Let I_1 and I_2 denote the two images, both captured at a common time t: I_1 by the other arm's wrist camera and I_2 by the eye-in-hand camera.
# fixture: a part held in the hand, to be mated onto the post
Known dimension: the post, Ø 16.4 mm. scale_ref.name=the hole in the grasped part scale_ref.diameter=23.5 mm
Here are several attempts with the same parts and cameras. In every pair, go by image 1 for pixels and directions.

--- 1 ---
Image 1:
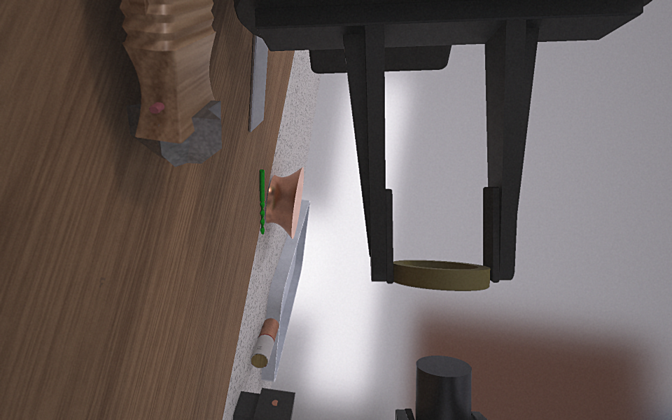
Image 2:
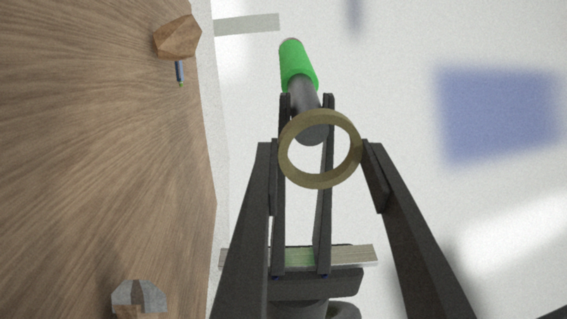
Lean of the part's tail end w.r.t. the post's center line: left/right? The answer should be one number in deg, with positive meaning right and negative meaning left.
+1
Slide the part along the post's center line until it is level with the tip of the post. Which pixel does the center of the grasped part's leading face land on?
[438, 357]
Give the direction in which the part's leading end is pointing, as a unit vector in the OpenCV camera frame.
[-0.04, 1.00, -0.03]

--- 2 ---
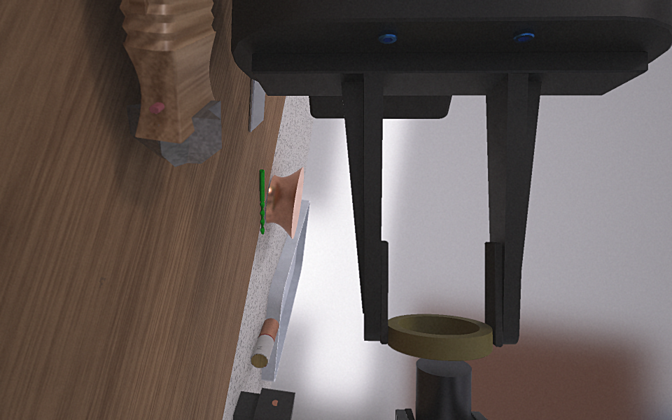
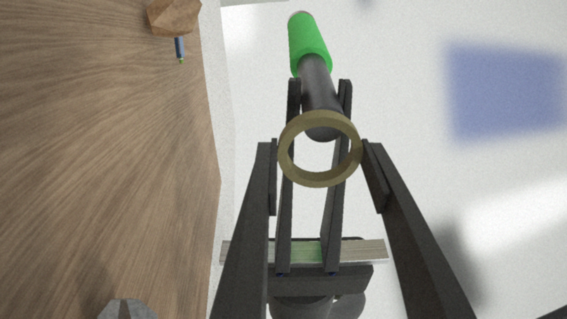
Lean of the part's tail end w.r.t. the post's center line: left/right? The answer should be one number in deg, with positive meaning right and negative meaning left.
0
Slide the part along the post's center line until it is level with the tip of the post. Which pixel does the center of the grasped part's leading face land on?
[437, 370]
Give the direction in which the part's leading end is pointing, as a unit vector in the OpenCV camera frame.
[-0.01, 1.00, -0.04]

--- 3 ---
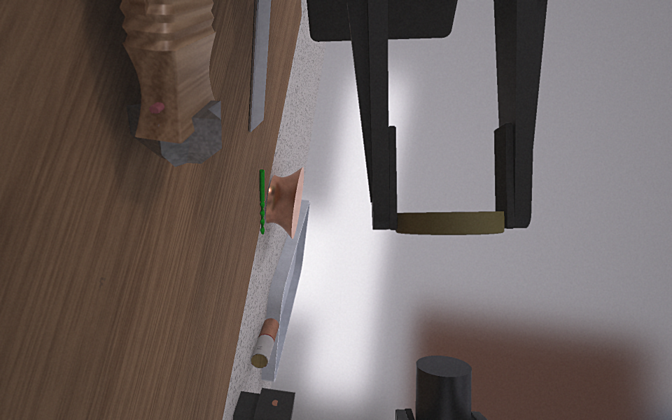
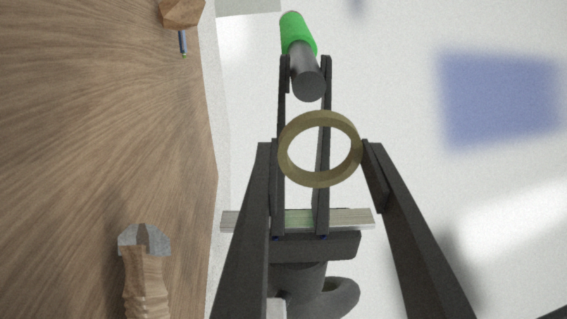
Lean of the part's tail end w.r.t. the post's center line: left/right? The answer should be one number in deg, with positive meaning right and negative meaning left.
-1
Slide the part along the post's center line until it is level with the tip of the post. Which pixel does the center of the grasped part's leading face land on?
[446, 373]
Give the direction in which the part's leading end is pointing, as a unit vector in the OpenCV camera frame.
[0.01, 1.00, -0.01]

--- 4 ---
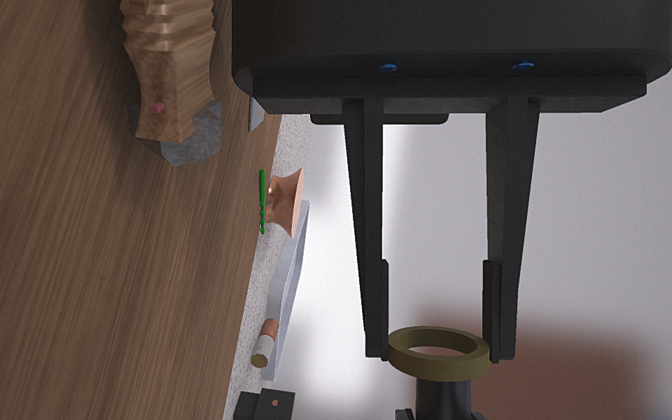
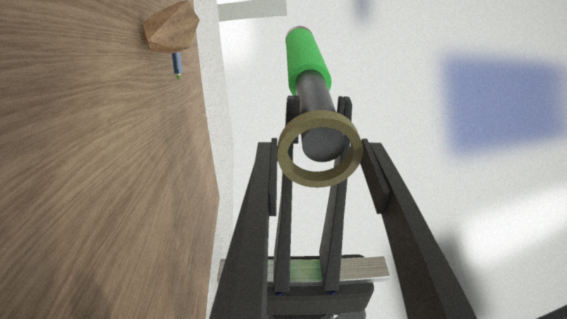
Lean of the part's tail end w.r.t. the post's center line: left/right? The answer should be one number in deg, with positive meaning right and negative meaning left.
0
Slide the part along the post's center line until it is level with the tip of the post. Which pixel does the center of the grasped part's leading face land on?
[436, 365]
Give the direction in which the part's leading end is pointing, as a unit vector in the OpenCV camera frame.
[-0.01, 1.00, 0.03]

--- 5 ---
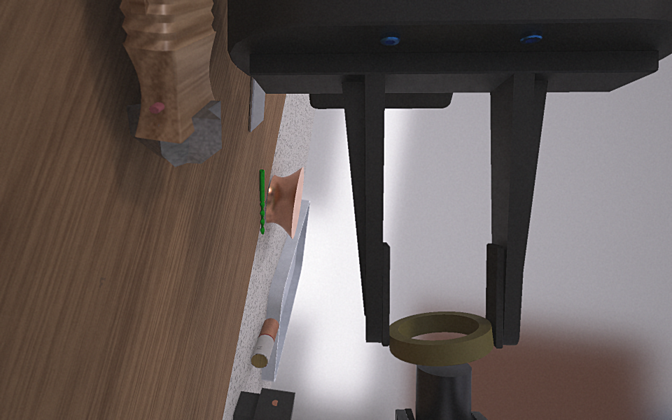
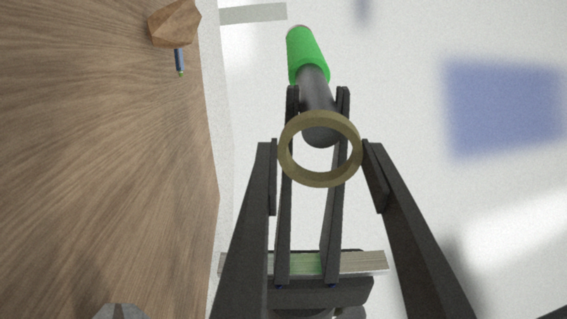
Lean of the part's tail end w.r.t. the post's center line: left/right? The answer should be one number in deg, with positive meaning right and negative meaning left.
-7
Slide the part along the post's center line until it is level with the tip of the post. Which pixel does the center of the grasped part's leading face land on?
[439, 368]
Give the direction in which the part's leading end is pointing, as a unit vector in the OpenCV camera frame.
[0.13, 0.99, 0.02]

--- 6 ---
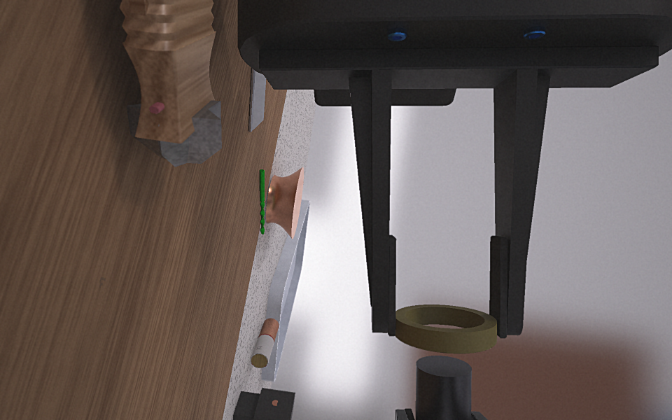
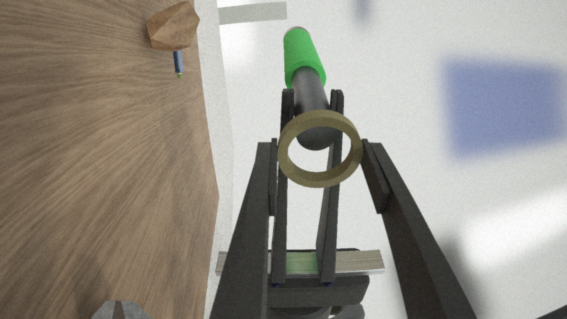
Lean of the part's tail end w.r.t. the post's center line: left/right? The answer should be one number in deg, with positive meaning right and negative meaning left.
0
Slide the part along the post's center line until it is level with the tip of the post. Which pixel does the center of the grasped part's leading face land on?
[443, 365]
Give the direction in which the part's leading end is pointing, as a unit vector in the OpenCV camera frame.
[-0.01, 1.00, 0.02]
